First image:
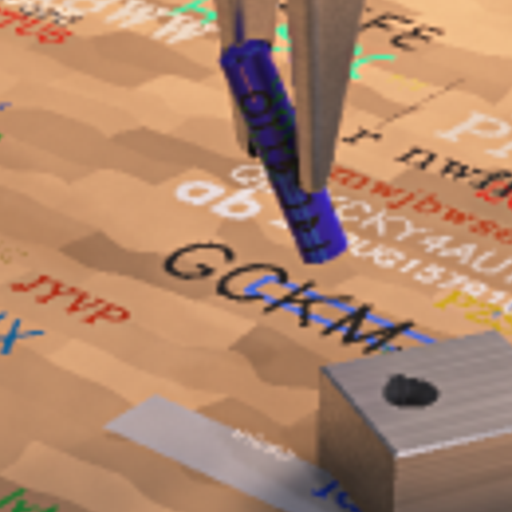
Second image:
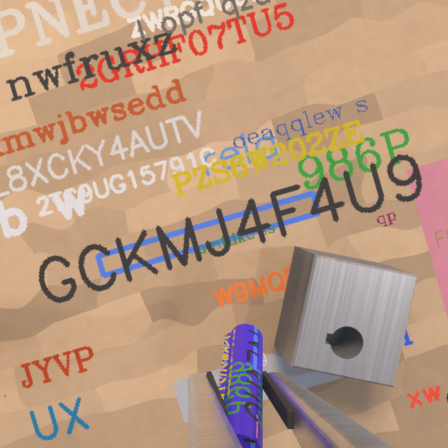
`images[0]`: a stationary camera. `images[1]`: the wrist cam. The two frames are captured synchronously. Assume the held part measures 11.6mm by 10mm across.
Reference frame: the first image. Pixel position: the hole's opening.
(410, 393)

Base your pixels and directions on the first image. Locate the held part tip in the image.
(325, 251)

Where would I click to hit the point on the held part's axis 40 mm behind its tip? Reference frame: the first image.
(253, 78)

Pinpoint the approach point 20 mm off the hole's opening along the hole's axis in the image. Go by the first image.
(414, 303)

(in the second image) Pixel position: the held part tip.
(246, 337)

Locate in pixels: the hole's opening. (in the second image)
(346, 342)

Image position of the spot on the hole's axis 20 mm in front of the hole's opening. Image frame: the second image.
(375, 364)

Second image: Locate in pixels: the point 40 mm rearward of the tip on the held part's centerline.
(241, 432)

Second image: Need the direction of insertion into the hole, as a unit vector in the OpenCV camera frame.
[0.02, -0.03, 1.00]

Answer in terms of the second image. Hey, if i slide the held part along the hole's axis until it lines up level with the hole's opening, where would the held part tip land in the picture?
(237, 325)

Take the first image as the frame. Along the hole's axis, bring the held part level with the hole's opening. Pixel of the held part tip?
(323, 307)

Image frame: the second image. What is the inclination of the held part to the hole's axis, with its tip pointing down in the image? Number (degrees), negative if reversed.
-16

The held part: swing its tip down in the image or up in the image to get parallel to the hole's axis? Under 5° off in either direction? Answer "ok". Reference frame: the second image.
down

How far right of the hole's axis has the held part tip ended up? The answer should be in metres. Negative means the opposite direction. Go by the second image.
-0.0370

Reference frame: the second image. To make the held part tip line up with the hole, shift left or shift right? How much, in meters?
right, 0.0370 m

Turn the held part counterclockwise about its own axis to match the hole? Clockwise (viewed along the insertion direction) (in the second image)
no

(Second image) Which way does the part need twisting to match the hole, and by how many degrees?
Clockwise, 12°

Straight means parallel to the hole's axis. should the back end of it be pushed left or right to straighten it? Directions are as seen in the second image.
right

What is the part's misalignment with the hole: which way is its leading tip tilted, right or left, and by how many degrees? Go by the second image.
Right, 14 degrees

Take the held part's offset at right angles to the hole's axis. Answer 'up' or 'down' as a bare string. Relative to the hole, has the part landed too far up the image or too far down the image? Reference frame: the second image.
up

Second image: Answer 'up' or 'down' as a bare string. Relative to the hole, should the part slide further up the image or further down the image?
down
